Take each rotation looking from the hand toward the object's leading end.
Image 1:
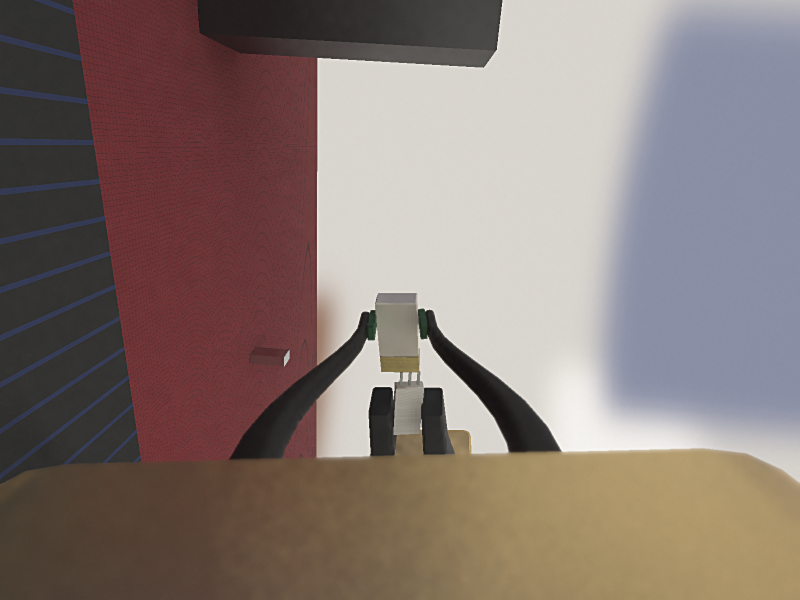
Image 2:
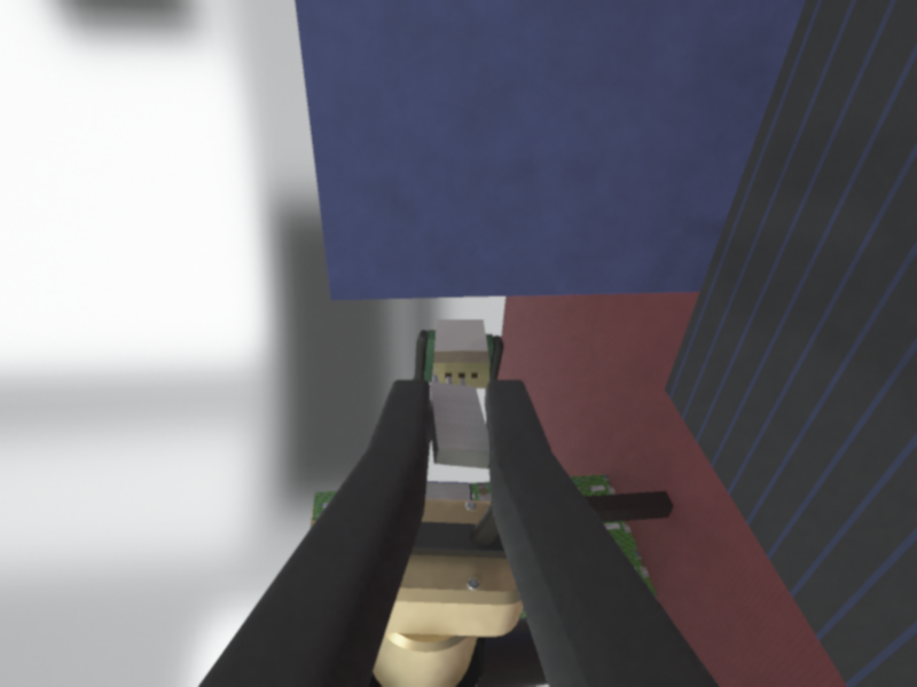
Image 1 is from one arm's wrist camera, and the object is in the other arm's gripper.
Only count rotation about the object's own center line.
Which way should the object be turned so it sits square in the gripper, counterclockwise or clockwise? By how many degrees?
Counterclockwise, 12 deg
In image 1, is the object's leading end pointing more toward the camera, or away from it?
Toward
